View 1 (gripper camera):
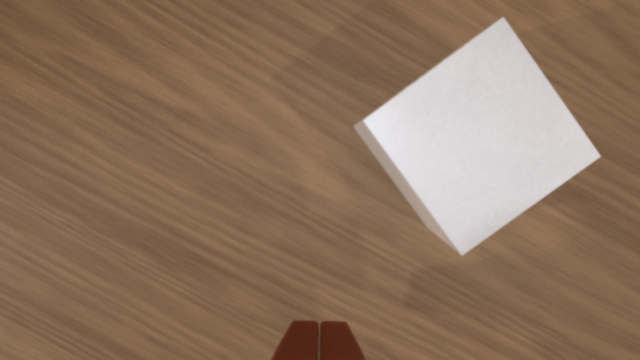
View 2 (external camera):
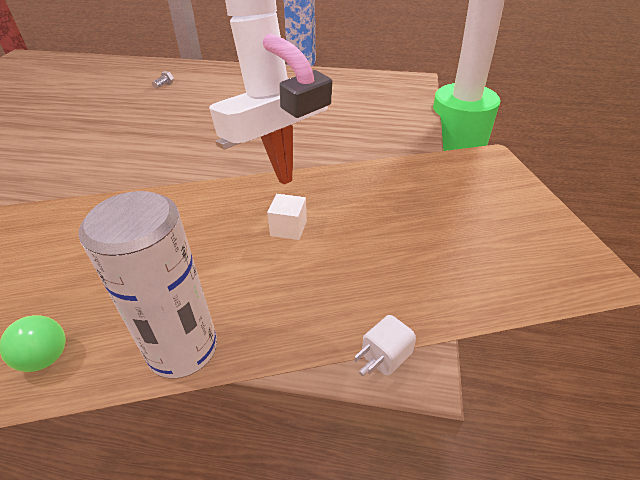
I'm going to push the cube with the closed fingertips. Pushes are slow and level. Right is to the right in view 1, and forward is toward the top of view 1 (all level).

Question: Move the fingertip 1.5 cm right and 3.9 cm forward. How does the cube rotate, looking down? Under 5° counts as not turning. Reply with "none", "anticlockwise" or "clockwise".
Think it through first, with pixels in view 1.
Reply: The push goes from (319, 339) to (396, 139).
In view 1, it goes mostly up.
The center of mass is at (459, 139). Projected to the push's height, it's at (468, 138).
The push's line passes left of the center of mass.
Pushing up, left of the center of mass, turns it clockwise.
Answer: clockwise

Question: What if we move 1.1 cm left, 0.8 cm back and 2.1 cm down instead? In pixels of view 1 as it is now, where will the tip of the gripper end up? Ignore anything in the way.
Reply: (275, 338)

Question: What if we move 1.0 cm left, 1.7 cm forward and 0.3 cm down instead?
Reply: (270, 249)

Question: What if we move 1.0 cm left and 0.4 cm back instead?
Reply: (268, 358)
